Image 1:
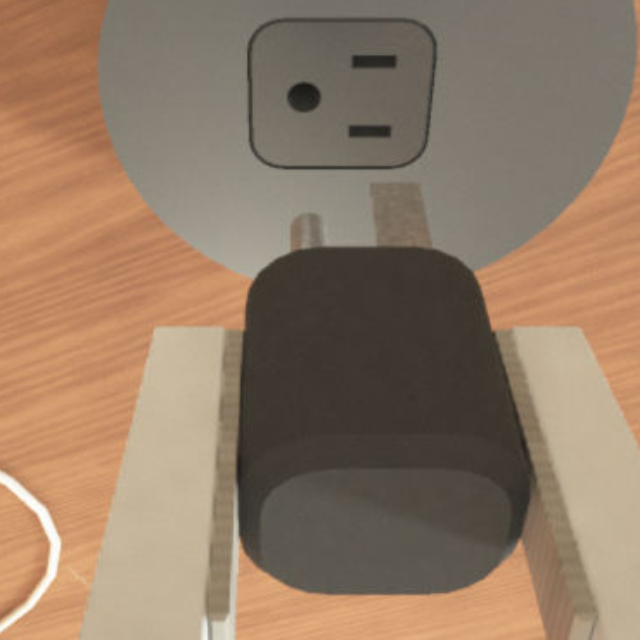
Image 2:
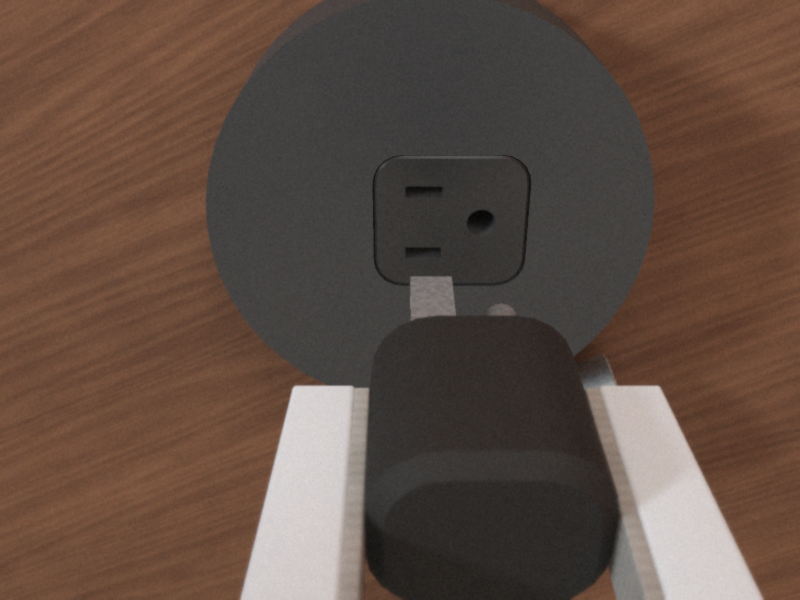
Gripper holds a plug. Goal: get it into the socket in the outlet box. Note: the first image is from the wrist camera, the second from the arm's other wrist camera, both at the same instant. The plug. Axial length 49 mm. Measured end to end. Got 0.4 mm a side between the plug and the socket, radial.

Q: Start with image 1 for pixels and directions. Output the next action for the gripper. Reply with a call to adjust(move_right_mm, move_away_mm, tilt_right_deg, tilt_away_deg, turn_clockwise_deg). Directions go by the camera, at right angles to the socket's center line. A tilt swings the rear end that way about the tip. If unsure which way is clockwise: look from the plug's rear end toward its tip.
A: adjust(0.1, 0.0, 0, 0, 0)
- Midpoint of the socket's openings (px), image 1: (340, 97)
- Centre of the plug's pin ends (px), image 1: (352, 225)
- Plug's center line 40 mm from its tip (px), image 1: (376, 457)
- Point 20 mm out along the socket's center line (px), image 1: (347, 164)
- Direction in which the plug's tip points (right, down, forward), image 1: [0.00, -0.60, 0.80]
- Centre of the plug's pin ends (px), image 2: (462, 315)
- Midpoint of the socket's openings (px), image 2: (450, 223)
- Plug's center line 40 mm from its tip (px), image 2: (484, 488)
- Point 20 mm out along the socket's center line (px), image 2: (456, 270)
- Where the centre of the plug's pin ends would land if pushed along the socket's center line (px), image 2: (451, 223)
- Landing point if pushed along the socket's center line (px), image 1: (339, 97)
